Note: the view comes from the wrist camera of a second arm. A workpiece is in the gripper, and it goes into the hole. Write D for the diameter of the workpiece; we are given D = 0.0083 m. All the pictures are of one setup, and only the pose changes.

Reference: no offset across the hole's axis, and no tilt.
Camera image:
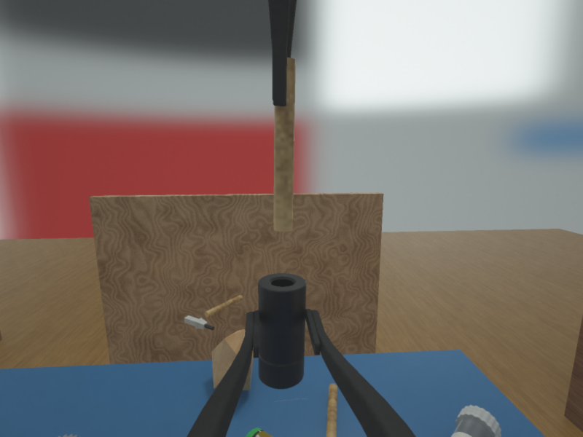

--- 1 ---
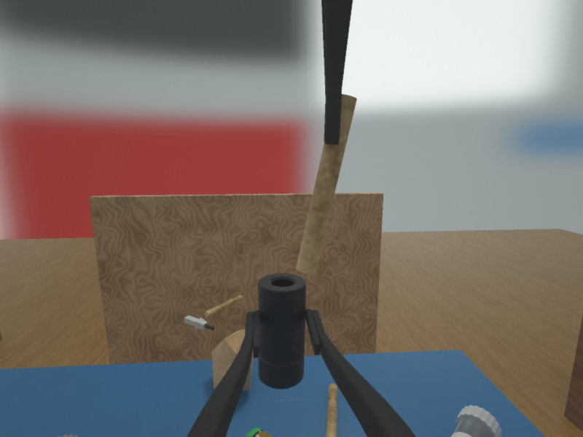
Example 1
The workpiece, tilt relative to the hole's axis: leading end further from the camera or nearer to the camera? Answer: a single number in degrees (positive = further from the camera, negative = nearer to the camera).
0
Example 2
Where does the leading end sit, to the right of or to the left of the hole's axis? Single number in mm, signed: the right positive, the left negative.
+10.0
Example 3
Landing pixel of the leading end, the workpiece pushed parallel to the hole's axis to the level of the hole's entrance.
[305, 292]

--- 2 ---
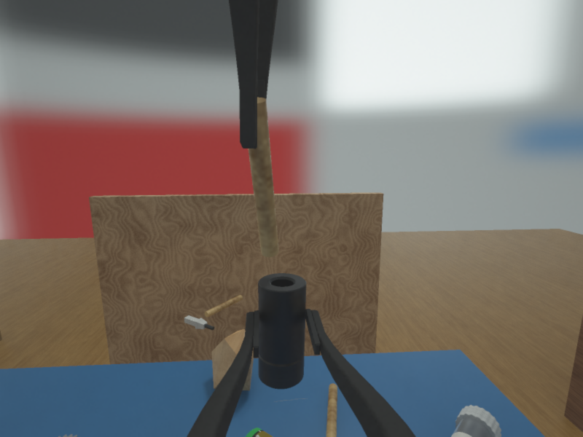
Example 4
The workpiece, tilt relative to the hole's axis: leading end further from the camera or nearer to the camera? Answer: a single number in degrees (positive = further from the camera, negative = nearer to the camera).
+24
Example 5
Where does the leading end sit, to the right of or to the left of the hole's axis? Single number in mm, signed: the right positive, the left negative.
-5.8
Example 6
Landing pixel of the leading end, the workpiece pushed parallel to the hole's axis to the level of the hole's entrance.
[269, 274]

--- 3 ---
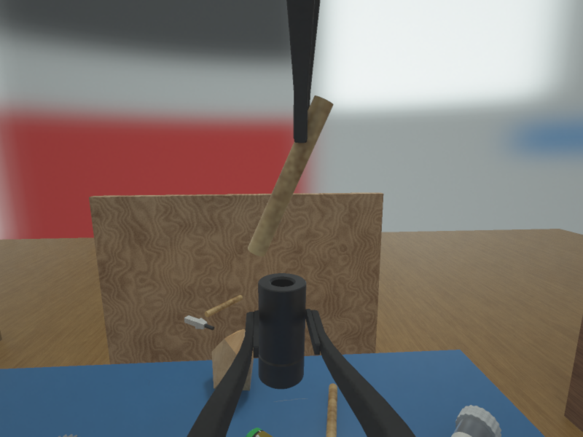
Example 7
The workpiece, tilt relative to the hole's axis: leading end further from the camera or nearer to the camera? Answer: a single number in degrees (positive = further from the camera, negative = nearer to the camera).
+4
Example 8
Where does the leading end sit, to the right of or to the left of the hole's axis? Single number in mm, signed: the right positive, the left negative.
-11.5
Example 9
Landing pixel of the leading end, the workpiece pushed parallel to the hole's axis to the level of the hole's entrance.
[256, 282]

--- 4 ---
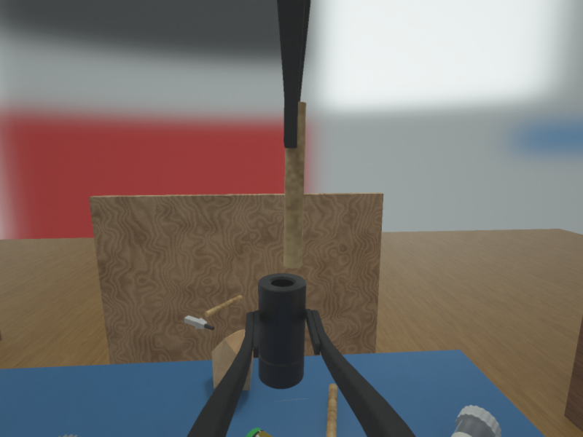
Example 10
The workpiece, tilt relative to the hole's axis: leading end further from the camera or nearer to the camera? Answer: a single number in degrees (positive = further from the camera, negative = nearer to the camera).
0
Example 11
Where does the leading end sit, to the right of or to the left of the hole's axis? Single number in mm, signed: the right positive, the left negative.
+4.6
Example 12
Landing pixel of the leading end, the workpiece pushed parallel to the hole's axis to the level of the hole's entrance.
[292, 281]

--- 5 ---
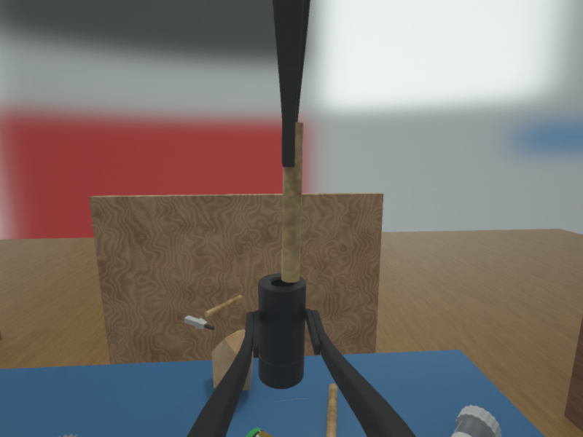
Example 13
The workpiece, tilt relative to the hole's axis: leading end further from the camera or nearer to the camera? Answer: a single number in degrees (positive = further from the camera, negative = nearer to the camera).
-1
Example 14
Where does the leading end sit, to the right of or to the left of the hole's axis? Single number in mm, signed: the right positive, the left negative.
+3.7
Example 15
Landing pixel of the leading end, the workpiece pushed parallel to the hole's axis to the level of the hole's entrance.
[290, 280]

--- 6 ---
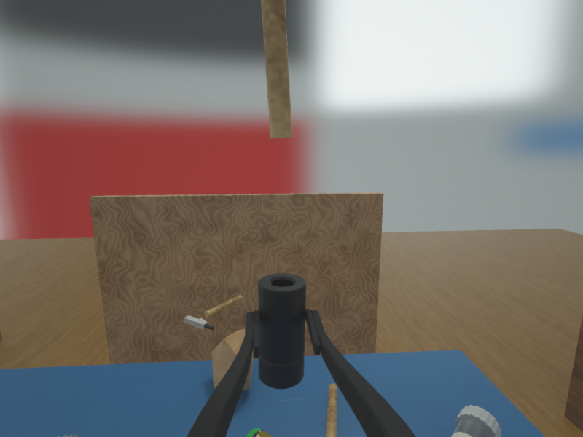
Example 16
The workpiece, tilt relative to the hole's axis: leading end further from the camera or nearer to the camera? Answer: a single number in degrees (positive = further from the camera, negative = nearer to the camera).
0
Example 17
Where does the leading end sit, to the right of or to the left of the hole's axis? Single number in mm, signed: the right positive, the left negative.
-1.1
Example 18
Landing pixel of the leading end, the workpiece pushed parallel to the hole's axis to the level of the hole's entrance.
[279, 292]

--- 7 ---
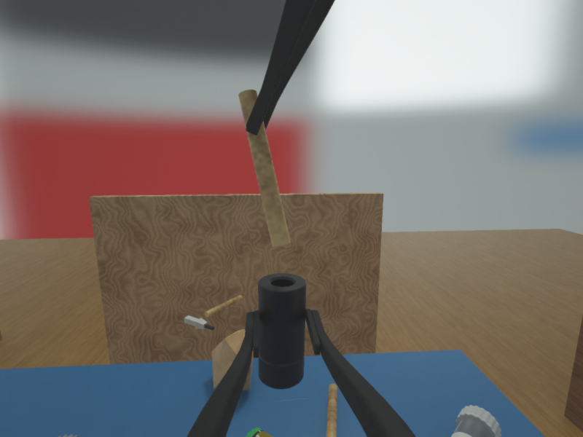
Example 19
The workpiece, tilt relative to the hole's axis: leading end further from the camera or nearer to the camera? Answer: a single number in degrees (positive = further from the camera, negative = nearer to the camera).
-11
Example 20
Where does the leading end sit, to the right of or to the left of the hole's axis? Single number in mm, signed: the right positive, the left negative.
-0.6
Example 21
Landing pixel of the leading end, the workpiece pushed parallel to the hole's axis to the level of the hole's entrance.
[281, 280]
